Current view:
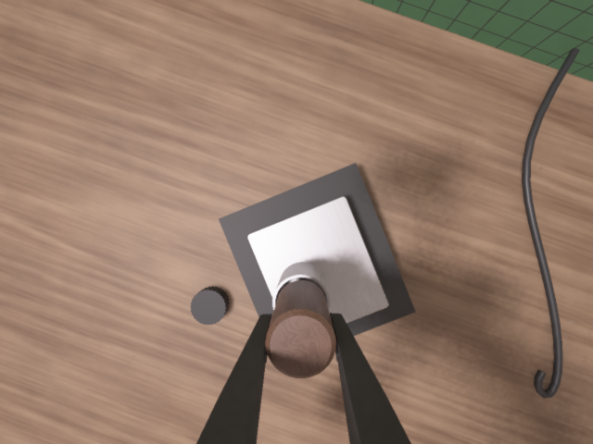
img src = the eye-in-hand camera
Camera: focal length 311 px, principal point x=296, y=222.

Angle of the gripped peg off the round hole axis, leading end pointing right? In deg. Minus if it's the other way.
0
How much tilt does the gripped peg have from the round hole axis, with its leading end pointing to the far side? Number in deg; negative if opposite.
0
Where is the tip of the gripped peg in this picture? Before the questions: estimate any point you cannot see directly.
x=301, y=303
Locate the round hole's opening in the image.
x=301, y=303
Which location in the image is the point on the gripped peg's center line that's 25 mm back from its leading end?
x=301, y=319
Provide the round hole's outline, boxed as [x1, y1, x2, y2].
[275, 277, 327, 329]
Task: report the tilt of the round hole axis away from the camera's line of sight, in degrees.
17
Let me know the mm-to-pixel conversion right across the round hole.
1.7
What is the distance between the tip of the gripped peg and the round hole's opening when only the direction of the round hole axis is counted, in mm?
1
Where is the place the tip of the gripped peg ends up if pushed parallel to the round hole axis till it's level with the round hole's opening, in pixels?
x=301, y=303
